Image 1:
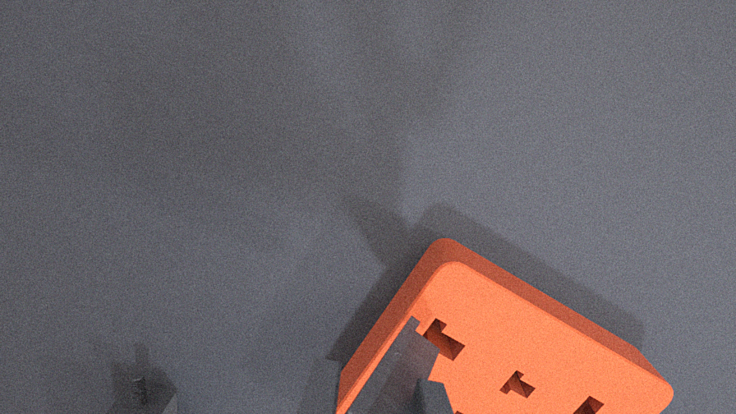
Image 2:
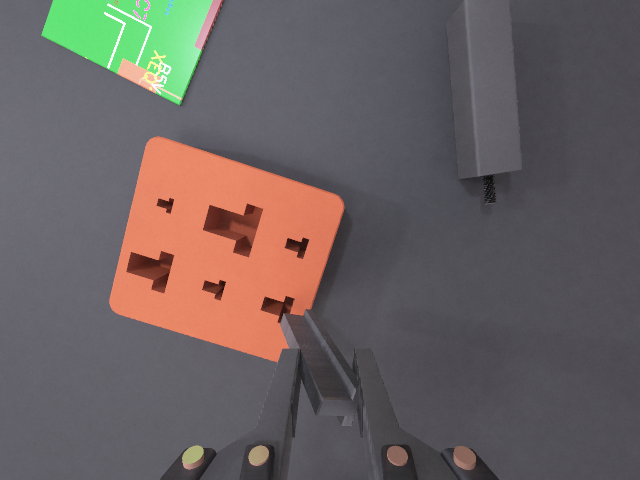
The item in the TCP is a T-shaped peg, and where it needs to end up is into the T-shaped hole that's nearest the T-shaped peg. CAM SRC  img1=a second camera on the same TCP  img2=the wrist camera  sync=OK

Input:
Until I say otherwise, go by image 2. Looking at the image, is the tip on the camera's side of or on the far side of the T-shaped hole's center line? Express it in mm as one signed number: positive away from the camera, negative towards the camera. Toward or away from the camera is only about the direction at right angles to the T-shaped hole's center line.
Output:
0
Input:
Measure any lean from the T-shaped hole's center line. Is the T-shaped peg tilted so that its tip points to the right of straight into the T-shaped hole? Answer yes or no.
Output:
no
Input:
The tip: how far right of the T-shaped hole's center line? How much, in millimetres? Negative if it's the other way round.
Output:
11
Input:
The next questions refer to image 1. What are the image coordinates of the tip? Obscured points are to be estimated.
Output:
(418, 342)
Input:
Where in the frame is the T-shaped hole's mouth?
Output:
(441, 343)
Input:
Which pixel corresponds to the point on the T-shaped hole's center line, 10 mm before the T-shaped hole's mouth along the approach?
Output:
(445, 361)
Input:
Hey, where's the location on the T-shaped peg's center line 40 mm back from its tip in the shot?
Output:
(383, 408)
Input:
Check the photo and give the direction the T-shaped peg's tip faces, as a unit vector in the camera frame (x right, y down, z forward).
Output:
[0.33, -0.13, 0.93]
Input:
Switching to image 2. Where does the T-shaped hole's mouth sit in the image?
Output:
(276, 307)
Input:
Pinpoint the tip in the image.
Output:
(294, 320)
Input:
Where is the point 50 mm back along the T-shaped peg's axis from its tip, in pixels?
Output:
(330, 389)
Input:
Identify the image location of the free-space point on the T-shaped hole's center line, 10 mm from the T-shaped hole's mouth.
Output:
(273, 315)
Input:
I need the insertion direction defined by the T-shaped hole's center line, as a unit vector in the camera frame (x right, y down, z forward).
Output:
[0.00, -0.14, 0.99]
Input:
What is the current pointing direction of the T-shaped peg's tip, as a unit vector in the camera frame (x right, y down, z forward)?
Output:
[-0.32, -0.22, 0.92]
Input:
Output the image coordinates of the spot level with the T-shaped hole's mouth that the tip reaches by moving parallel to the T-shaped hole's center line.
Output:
(296, 314)
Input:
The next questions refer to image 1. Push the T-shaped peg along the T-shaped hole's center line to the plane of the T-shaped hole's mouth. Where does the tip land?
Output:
(416, 329)
